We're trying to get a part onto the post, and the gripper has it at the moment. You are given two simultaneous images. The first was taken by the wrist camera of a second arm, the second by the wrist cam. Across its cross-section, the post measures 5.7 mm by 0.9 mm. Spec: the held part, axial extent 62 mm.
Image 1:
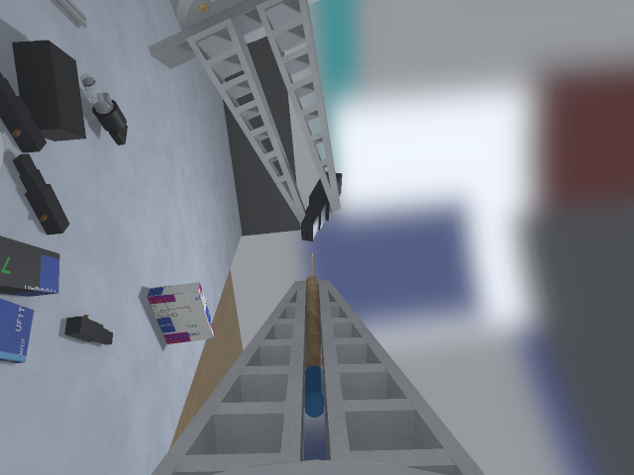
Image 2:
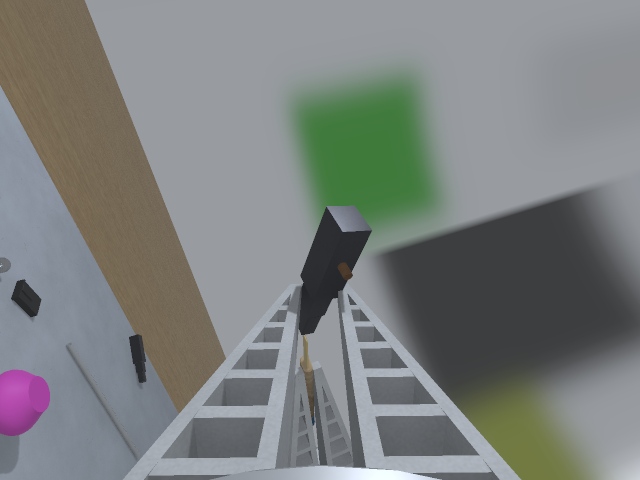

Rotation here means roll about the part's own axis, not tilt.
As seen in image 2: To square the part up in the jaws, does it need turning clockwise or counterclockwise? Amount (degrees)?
23.3° clockwise
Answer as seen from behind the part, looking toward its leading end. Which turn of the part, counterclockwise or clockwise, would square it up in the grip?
clockwise
